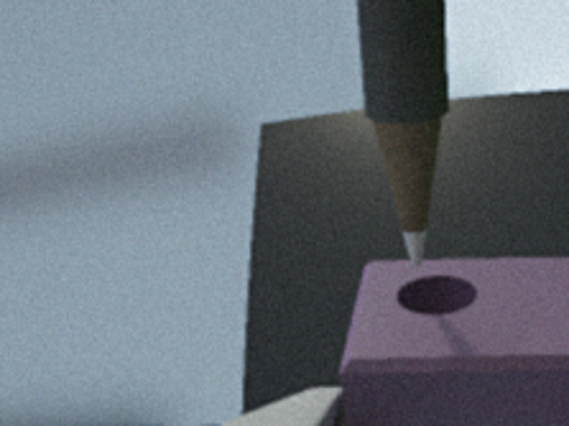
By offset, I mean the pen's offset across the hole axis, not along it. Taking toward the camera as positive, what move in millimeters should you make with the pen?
2.0 mm

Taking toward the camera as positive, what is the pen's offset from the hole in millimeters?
-2.0 mm

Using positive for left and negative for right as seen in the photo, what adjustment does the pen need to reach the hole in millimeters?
-2.2 mm
